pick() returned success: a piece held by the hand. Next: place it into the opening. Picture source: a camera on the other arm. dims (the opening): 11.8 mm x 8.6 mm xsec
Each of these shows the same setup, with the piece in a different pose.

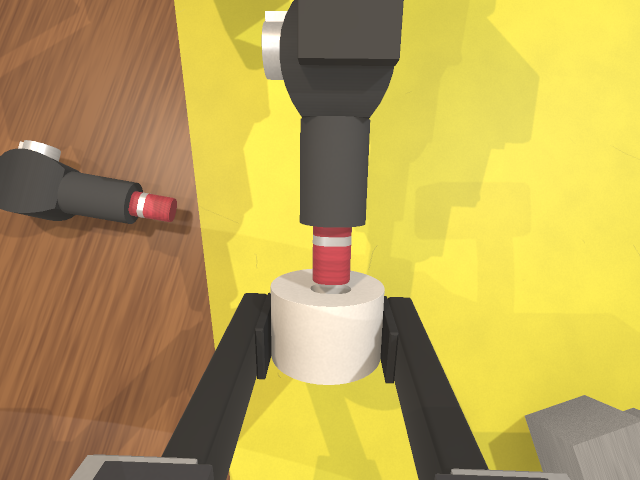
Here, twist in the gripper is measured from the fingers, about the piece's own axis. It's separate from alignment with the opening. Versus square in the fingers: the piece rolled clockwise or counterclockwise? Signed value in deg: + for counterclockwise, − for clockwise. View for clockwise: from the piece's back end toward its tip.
0
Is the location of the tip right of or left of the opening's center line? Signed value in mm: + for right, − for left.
0
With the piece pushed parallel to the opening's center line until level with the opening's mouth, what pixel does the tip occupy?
[330, 288]

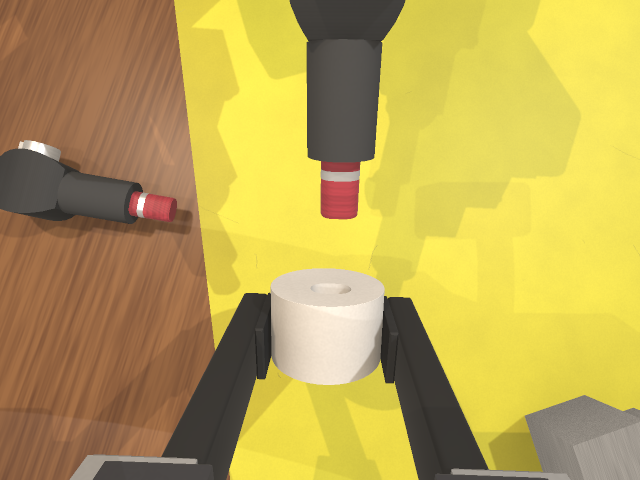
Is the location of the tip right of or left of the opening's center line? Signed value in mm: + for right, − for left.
+2
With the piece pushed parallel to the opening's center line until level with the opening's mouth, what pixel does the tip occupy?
[336, 282]

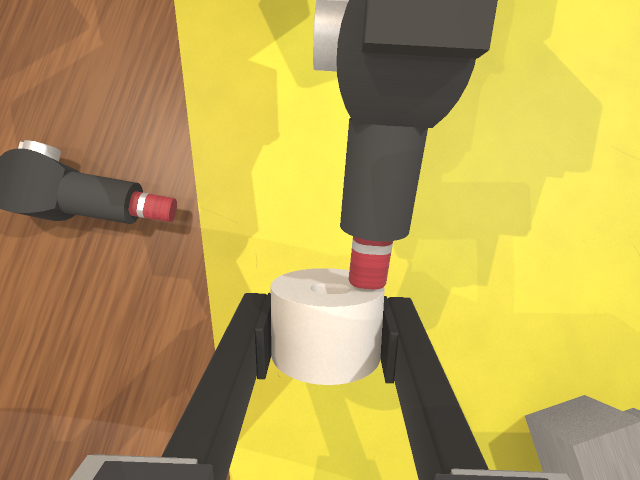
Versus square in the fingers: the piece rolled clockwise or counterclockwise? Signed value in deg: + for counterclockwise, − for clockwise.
0
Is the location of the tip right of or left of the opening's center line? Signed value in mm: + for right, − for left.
+10
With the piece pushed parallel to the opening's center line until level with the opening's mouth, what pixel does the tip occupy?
[366, 289]

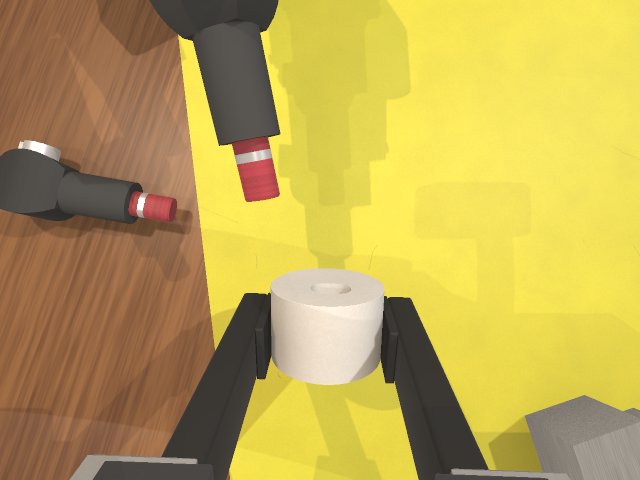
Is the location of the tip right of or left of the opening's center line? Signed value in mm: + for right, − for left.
-20
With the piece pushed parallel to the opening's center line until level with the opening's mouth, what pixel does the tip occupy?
[264, 278]
